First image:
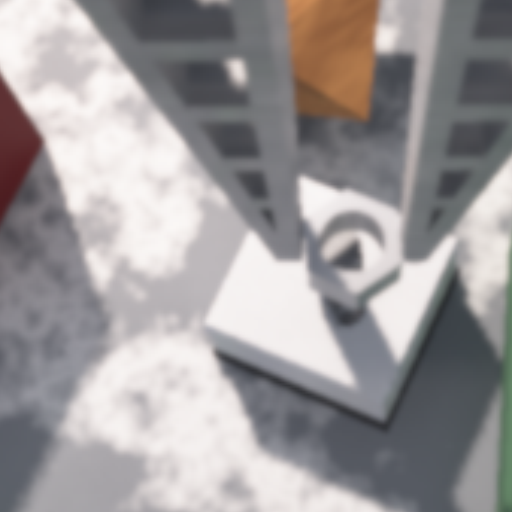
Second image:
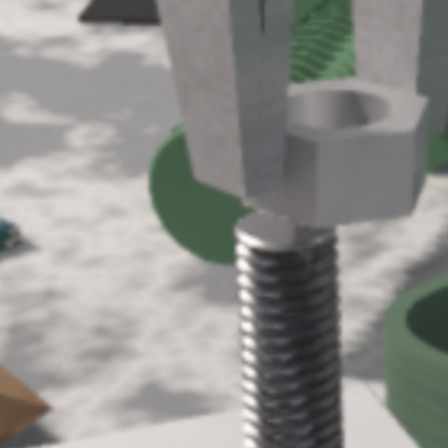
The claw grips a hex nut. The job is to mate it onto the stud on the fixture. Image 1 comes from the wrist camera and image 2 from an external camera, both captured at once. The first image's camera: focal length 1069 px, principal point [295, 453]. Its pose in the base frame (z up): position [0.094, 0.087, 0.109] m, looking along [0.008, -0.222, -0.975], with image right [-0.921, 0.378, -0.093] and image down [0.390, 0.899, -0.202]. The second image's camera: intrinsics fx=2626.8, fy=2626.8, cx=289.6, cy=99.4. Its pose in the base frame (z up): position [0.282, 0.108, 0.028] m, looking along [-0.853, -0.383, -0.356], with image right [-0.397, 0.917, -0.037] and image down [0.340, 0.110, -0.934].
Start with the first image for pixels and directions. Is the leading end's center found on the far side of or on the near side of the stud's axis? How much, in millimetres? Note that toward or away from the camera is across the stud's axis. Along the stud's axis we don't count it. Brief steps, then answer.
The first image: leading end at [351, 260], stud at [335, 248]
The second image: leading end at [335, 194], stud at [286, 224]
Let g be the gap along the axis, d the offset away from the first image's camera, and s the offset to the right in the first image
s ≈ 2.7 mm
In the first image it looks -2.4 mm out along the axis: 0.39 g + 0.92 d - 0.02 s = -2.4
In the second image it looks 2.6 mm out along the axis: 0.92 g + 0.26 d + 0.31 s = 2.6
Solving: g = 3.0 mm, d = -3.8 mm
So: near side, 3.8 mm
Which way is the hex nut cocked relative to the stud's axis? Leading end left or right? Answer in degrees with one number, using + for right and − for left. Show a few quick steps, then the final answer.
Leading end at [351, 260]
10 mm back along its center line: [352, 237]
If it were straight, that would be at [349, 237]
The difference has a component of 2.8 px right
At about 6.06 px/mm, that's 2.8 / 6.06 = 0.5 mm
Its upper end leans asin(0.5 / 10) = 3° that way, so its leading end points left
So: -3
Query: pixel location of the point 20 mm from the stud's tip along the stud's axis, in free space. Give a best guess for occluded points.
[327, 199]
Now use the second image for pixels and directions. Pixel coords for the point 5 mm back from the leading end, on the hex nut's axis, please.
[335, 144]
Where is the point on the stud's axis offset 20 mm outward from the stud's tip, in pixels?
[278, 24]
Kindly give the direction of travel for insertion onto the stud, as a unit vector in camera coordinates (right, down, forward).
[0.04, 0.93, 0.36]
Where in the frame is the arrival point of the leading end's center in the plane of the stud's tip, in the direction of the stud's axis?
[336, 224]
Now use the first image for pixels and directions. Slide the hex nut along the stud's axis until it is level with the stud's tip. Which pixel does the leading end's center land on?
[352, 266]
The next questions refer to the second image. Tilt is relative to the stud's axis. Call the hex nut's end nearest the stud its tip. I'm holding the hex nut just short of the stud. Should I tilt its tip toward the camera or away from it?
Away from the camera.
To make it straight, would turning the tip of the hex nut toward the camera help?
No
